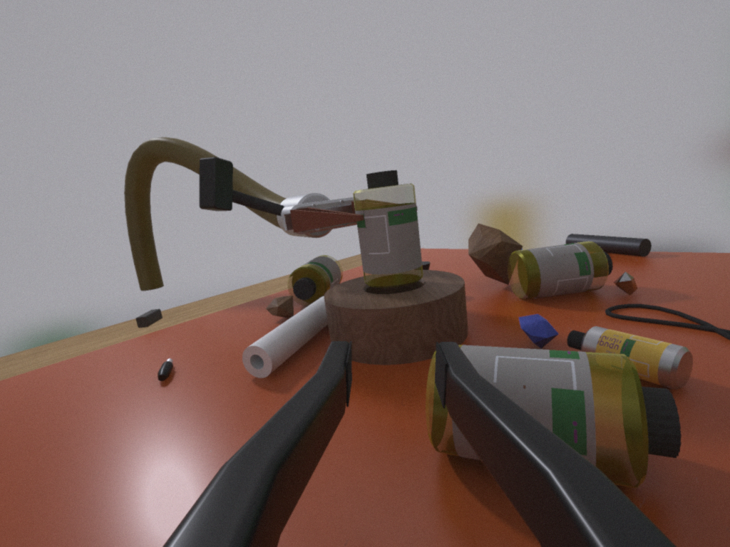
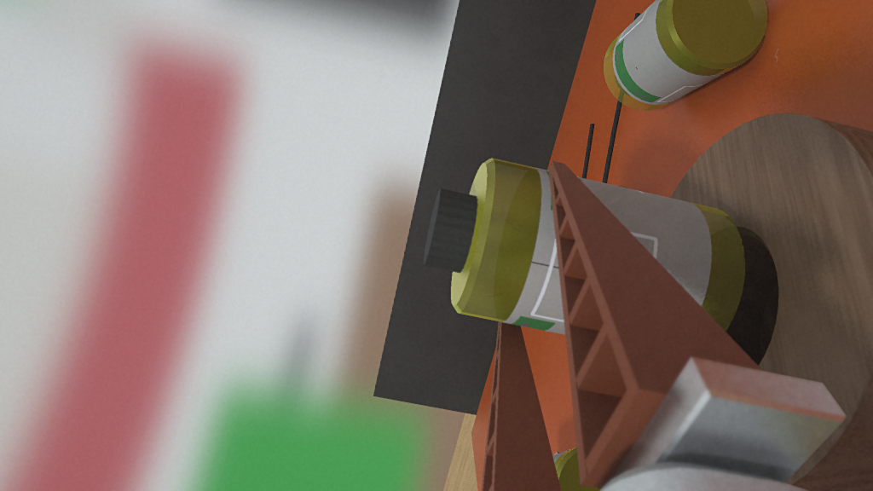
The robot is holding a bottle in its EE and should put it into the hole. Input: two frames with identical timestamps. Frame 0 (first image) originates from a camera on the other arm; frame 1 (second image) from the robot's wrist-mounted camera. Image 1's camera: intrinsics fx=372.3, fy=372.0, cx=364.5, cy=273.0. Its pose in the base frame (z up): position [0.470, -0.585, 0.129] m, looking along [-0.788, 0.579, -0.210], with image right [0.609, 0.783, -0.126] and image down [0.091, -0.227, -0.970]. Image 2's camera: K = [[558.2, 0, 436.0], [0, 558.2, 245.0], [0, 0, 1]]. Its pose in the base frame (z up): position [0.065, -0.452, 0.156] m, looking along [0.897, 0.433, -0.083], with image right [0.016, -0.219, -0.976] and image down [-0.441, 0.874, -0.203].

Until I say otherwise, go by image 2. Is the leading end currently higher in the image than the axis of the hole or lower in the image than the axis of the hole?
higher
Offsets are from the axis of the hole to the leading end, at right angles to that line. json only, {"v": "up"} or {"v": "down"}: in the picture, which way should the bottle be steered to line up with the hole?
{"v": "down"}
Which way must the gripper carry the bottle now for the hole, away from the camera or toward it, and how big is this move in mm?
Toward the camera, 3.4 mm.
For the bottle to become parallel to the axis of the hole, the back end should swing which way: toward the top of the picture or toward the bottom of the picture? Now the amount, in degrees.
0°
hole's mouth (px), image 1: (394, 285)
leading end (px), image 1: (393, 280)
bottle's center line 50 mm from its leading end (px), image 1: (387, 223)
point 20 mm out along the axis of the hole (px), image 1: (391, 263)
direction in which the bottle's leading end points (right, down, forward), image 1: [0.13, 0.97, 0.21]
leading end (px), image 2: (698, 283)
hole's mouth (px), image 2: (717, 309)
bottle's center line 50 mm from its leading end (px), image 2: (556, 253)
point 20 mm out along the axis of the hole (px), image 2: (660, 297)
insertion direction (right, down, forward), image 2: [0.98, 0.20, 0.08]
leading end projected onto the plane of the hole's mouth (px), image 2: (716, 287)
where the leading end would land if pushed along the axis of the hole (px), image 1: (394, 287)
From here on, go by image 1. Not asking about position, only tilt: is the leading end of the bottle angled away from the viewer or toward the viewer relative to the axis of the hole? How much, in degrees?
0°
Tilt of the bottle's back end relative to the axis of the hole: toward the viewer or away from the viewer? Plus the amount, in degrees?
0°
